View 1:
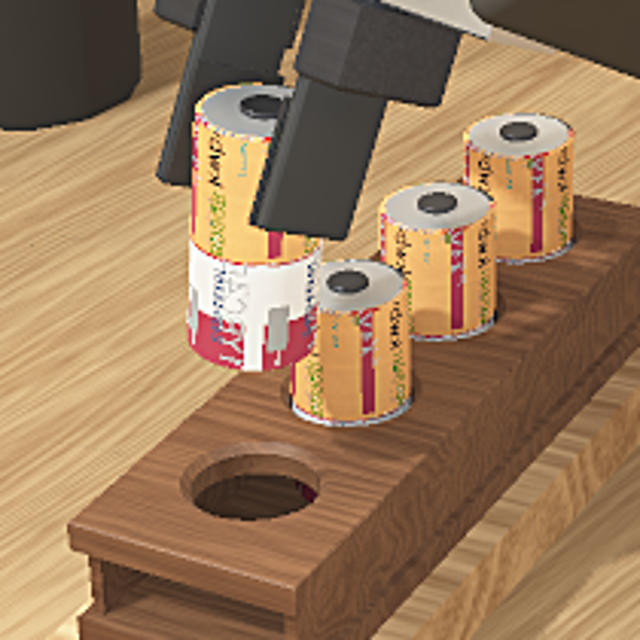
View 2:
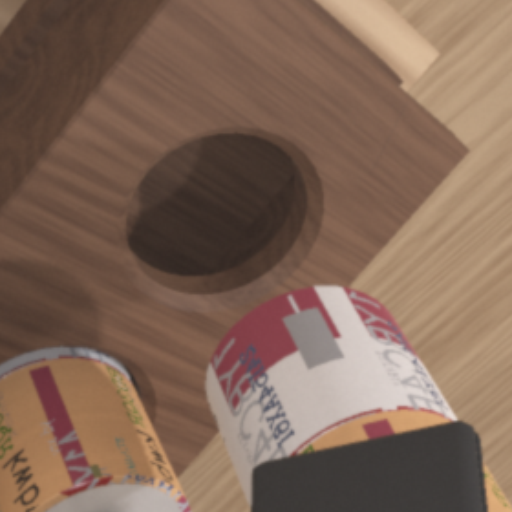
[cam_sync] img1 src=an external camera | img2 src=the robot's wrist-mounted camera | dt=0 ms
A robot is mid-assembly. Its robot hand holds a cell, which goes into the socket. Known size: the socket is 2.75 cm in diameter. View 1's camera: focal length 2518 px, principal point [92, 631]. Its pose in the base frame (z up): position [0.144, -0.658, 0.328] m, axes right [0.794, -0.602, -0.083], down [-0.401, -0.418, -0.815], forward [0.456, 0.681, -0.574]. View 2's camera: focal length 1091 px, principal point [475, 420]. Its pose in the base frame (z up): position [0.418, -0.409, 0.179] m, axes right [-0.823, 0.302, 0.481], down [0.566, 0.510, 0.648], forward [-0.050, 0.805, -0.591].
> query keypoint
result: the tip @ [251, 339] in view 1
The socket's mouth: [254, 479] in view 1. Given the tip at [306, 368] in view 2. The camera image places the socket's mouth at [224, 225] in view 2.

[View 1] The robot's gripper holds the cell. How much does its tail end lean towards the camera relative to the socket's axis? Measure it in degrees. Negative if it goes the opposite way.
1
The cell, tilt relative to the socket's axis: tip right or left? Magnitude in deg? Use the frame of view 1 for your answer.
left, 5°
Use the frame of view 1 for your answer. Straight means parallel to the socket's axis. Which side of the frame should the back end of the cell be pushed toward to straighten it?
Left
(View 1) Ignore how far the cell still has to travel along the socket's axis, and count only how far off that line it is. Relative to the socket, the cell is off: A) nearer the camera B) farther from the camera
B
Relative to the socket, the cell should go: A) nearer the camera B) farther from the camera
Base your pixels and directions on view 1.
A
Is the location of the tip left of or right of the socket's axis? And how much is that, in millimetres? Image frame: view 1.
right, 1 mm
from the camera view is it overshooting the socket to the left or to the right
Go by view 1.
to the right
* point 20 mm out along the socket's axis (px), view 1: [250, 397]
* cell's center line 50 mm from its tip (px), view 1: [262, 110]
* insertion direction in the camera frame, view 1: [0.08, 0.81, 0.57]
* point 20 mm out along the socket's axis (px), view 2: [275, 305]
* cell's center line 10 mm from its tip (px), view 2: [331, 418]
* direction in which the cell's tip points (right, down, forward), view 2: [-0.41, -0.64, 0.65]
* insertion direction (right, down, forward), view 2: [-0.48, -0.65, 0.59]
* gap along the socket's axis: 33 mm
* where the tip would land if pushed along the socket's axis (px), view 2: [218, 228]
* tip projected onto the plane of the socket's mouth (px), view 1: [258, 478]
